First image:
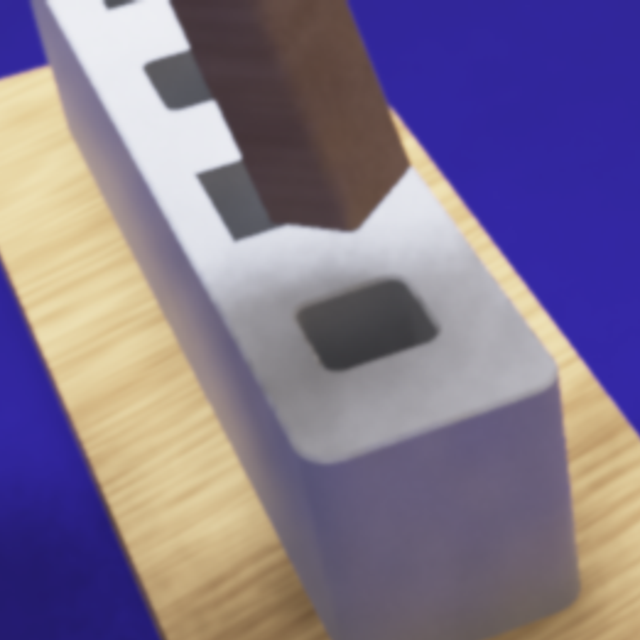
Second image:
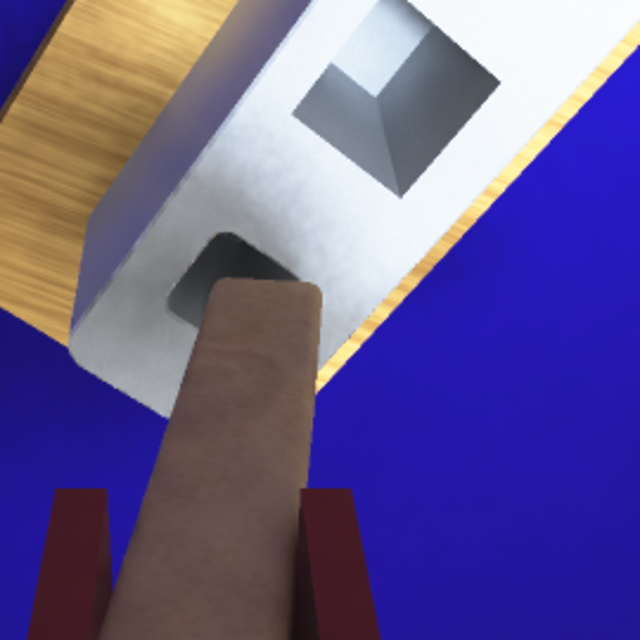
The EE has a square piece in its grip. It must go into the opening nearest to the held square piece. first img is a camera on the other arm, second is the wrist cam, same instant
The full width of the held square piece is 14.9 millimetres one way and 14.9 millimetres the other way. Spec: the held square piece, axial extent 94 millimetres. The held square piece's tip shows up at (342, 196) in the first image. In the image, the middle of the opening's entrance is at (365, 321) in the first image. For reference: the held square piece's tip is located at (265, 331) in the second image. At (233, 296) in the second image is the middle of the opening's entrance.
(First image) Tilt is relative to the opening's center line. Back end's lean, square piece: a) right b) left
b

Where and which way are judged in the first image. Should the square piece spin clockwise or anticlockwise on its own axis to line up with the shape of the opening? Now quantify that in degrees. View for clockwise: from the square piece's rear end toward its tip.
36° clockwise

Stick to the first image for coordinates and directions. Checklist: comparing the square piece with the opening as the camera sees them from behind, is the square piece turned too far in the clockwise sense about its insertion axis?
No

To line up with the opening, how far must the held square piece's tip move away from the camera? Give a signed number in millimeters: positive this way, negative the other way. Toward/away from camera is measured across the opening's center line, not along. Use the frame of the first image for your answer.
-5.5
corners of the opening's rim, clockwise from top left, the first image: (289, 308), (399, 272), (442, 335), (328, 373)
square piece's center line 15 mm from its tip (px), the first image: (299, 97)
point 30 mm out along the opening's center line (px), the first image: (328, 122)
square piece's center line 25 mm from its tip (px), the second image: (251, 406)
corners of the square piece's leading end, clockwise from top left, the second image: (219, 281), (316, 286), (310, 379), (217, 373)
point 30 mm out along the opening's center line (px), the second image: (236, 411)
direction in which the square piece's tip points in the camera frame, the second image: [0.09, -0.56, 0.82]
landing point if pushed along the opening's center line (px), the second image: (262, 275)
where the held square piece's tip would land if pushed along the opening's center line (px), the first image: (361, 297)

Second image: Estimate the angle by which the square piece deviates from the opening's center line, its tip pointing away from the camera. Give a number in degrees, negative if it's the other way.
10

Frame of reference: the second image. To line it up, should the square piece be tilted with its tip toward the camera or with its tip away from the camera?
Tilt it 10° with its tip toward the camera.
